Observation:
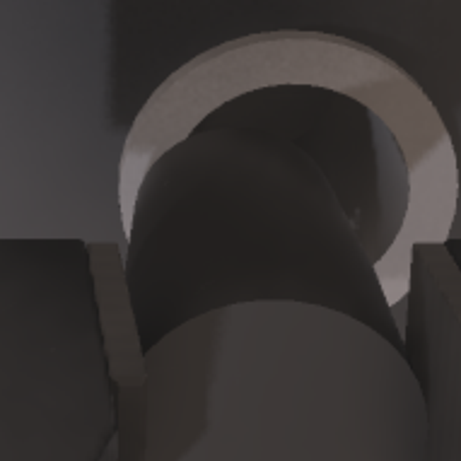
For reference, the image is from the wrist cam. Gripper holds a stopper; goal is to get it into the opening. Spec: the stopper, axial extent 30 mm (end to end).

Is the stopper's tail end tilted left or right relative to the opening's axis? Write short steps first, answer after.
Leading end at (233, 215)
30 mm back along its center line: (270, 429)
If it were straight, that would be at (287, 414)
The difference has a component of 20.8 px left
At about 13.51 px/mm, that's 20.8 / 13.51 = 1.5 mm
Its tail end leans asin(1.5 / 30) = 3° that way, so its leading end points right
=> Left
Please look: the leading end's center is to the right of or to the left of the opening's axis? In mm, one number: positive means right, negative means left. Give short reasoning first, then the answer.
Leading end at (233, 215), opening at (288, 194)
Gap along the axis ≈ 1.9 mm
Pushed straight in, it lands at (231, 205)
Its miss has a component of 57.8 px left
Scale that way ≈ 10.89 px/mm
Offset = 57.8 / 10.89 = 5.3 mm
=> -5.3
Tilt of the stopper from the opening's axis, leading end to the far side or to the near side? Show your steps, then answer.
If it were straight, the stopper would be seen about 30° from end-on
It's seen about 32° from end-on
Its tail end leans 32 - 30 = 2° to the far side, so its leading end points to the near side
=> Near side
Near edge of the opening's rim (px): (256, 89)
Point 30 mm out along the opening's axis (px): (353, 386)
